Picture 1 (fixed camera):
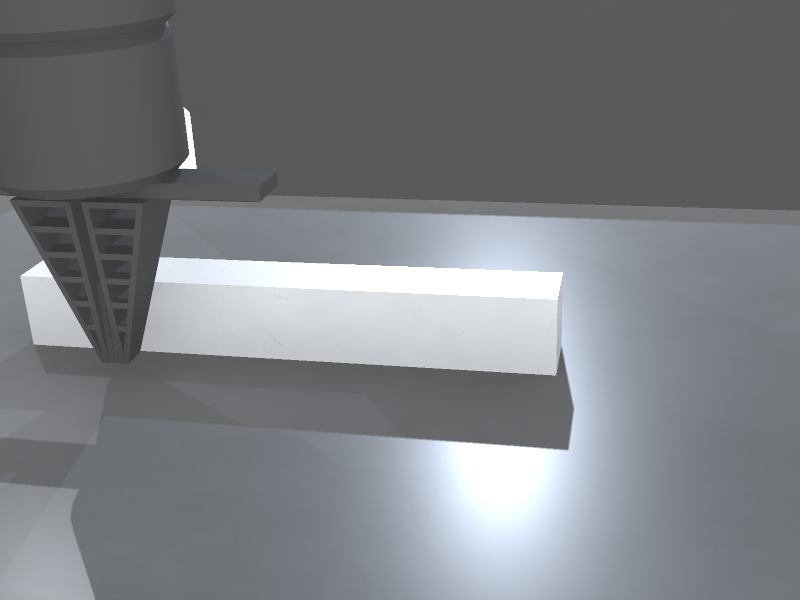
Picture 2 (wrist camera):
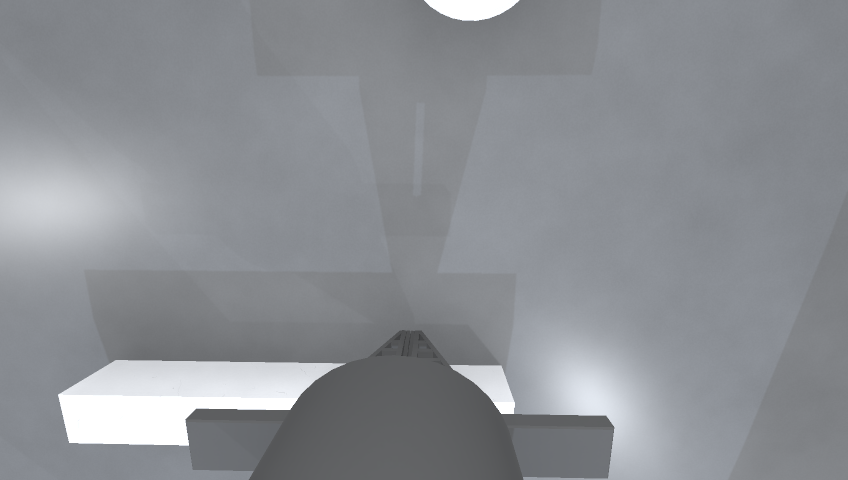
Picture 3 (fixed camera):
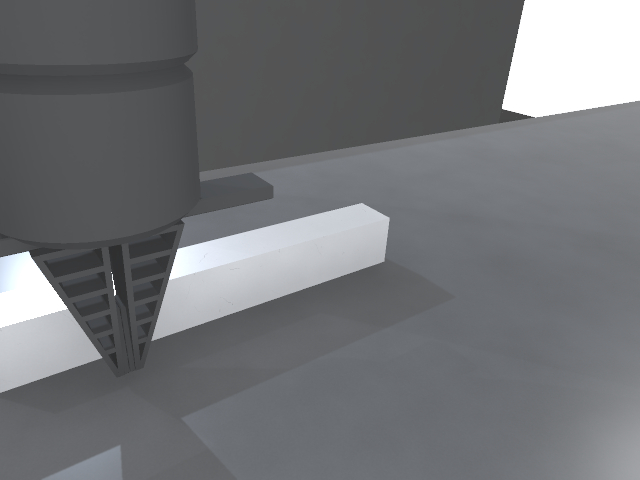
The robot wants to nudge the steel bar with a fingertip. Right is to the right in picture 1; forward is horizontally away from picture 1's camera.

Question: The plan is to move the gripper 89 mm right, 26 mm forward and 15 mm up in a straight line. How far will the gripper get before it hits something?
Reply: About 21 mm
